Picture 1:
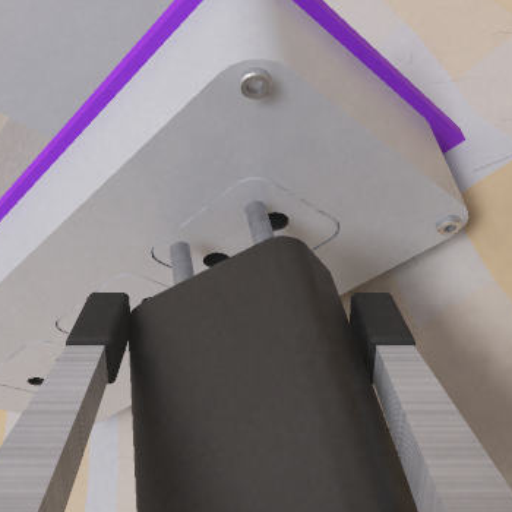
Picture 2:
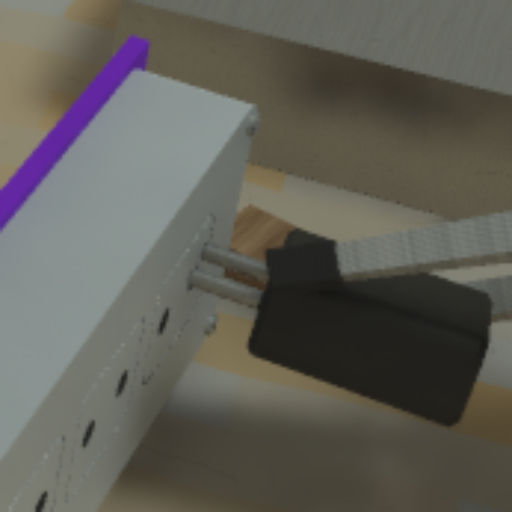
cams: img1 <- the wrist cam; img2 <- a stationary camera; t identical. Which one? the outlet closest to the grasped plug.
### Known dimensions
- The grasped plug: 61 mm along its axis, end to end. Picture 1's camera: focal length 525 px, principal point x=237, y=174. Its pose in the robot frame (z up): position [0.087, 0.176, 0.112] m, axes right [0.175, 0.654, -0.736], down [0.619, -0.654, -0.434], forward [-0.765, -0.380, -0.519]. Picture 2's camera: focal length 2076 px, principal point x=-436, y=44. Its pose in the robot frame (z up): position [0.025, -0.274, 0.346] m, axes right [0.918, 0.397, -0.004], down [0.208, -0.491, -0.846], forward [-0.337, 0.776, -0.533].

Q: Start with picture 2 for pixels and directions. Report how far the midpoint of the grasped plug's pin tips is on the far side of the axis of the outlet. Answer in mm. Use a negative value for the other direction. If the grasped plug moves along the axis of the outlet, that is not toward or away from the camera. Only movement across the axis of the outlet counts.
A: -4.6
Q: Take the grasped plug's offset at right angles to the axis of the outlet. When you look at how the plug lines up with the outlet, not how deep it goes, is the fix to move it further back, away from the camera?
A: Yes
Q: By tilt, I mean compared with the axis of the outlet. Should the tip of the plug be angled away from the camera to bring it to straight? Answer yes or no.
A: yes
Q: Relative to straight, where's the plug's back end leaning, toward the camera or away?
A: It's leaning away from the camera.
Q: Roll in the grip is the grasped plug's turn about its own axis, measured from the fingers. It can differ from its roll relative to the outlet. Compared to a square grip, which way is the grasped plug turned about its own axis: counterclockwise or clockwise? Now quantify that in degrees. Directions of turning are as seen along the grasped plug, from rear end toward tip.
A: counterclockwise, 30 deg
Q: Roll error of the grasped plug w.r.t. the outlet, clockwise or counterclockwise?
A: clockwise
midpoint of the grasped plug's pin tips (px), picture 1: x=216, y=226
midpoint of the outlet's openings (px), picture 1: x=244, y=242
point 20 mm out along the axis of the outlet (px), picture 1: x=250, y=323
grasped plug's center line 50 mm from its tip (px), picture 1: x=270, y=489
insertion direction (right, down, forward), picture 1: [-0.05, -0.73, 0.68]
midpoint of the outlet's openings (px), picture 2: x=178, y=299
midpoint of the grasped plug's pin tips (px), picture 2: x=196, y=262
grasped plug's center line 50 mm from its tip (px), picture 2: x=423, y=342
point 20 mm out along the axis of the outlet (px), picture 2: x=265, y=331
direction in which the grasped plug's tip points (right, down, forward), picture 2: [-0.88, -0.31, 0.35]
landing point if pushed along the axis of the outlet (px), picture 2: x=188, y=259
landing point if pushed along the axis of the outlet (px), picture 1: x=216, y=220
